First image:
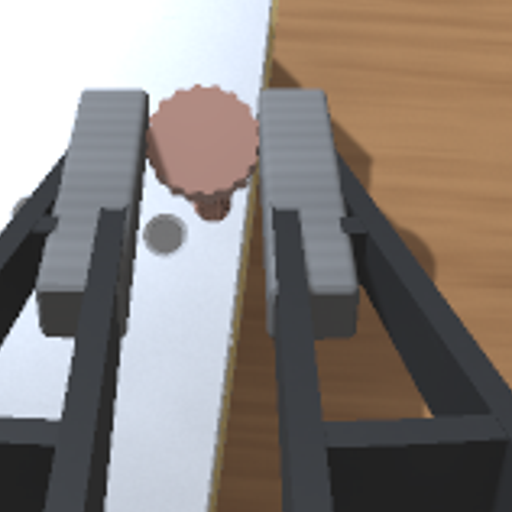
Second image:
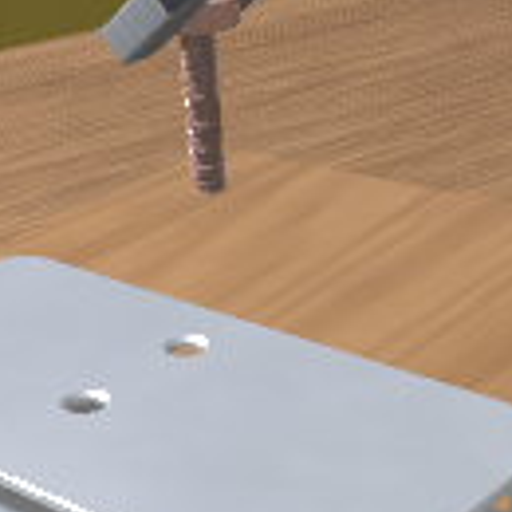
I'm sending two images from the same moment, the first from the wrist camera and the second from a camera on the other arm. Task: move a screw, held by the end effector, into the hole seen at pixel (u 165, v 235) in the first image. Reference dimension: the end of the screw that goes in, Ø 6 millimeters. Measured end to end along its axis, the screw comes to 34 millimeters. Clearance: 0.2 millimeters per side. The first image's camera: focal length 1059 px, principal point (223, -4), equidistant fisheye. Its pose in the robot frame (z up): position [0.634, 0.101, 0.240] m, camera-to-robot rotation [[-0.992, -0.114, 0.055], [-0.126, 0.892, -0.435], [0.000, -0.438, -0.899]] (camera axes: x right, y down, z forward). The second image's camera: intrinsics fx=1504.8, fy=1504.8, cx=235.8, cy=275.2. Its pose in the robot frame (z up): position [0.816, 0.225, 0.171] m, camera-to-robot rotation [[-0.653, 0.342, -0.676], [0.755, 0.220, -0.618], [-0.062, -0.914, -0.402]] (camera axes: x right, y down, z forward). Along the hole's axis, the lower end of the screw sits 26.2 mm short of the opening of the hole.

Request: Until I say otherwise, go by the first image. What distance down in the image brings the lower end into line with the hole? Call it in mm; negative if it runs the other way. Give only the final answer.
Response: -1.1
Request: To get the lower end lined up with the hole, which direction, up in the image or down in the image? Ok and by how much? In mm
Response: up, 1.1 mm
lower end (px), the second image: (209, 189)
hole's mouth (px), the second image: (186, 345)
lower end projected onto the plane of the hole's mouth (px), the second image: (219, 327)
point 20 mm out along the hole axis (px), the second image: (177, 239)
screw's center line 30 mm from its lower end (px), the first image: (204, 147)
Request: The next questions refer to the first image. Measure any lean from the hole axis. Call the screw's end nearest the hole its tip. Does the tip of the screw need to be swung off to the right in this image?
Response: No.
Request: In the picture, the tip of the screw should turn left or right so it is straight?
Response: left
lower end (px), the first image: (212, 204)
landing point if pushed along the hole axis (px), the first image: (214, 241)
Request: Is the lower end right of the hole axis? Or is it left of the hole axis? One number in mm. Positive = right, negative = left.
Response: 8.6
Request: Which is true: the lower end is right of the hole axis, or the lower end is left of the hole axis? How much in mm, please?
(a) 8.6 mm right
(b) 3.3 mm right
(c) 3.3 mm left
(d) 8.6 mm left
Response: a
